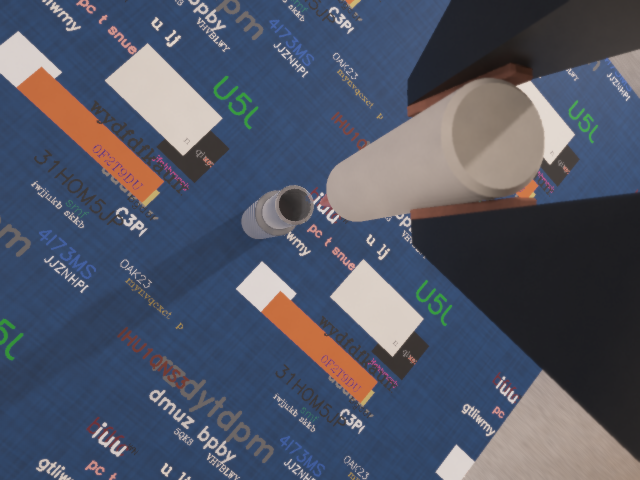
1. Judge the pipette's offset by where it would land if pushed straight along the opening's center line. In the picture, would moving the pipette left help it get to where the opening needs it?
Yes
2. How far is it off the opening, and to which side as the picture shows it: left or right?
6 mm to the right
